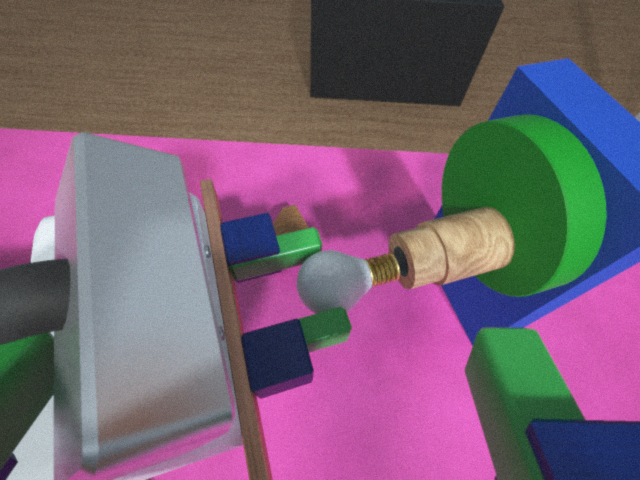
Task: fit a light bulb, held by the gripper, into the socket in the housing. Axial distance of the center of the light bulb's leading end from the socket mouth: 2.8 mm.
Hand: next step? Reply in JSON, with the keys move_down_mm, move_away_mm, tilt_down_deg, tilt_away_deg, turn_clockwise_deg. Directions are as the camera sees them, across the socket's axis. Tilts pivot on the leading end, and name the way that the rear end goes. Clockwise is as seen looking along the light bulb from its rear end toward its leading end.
{"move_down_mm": -1.4, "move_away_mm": -3.0, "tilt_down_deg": 0, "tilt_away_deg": -1, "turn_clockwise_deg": 0}
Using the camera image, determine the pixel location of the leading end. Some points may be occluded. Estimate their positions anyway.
(393, 266)
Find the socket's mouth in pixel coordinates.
(400, 261)
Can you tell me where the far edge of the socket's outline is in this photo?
(395, 263)
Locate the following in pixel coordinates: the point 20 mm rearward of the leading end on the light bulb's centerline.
(353, 276)
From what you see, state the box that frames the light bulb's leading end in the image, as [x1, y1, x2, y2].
[387, 252, 400, 280]
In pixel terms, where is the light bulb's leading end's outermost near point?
(398, 265)
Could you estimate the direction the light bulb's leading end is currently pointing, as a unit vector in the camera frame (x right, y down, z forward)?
[0.96, -0.23, 0.18]
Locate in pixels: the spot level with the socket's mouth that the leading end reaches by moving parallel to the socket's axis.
(399, 265)
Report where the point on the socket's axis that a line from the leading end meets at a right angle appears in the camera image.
(395, 262)
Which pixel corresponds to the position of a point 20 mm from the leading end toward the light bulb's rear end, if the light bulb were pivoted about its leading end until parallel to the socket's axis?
(353, 277)
